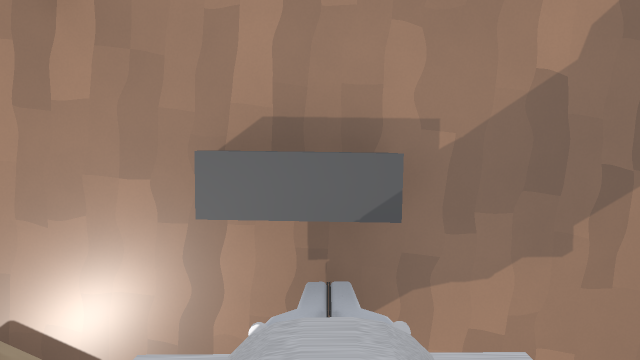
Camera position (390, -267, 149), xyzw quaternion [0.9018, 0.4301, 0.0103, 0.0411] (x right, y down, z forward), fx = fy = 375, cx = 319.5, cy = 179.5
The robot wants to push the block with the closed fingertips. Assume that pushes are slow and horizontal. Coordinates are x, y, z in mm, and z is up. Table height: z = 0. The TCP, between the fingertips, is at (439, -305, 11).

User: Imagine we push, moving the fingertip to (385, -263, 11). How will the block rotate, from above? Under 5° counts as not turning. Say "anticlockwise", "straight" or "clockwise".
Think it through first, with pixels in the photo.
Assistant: The push goes from (328, 311) to (326, 131).
In the photo, it goes mostly up.
The center of mass is at (301, 183).
The push's line passes right of the center of mass.
Pushing up, right of the center of mass, turns it counterclockwise.
Answer: anticlockwise
